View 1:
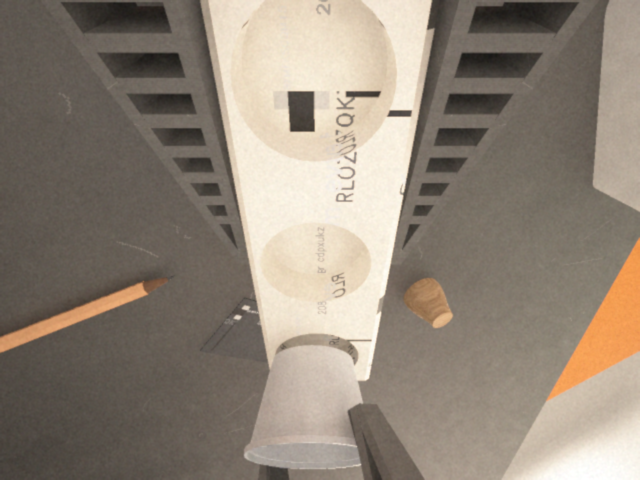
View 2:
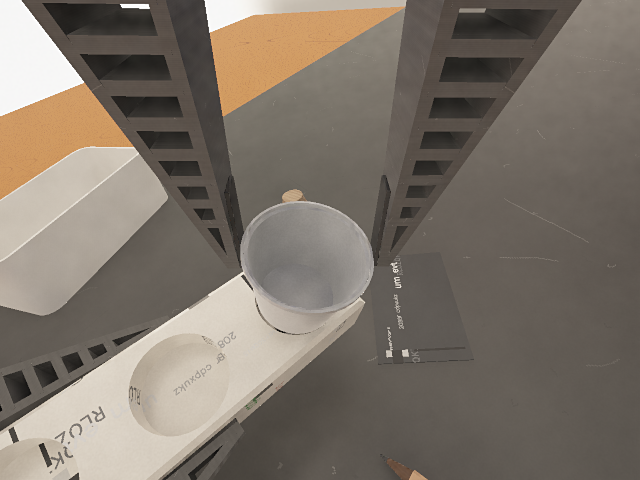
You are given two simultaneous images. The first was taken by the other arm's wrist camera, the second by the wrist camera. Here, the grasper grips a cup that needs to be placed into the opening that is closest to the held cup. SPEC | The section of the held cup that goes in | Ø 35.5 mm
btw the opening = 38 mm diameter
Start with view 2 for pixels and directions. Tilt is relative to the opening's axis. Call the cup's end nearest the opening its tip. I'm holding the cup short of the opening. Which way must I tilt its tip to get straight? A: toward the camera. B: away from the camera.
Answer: B
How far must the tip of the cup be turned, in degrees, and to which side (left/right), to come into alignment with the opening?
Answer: 5 degrees, right
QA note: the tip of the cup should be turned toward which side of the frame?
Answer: Right
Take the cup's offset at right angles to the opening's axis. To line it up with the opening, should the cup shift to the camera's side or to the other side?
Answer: the other side
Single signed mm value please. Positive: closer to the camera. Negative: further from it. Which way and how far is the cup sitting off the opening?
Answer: 2
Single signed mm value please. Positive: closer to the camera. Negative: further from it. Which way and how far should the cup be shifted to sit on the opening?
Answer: -2
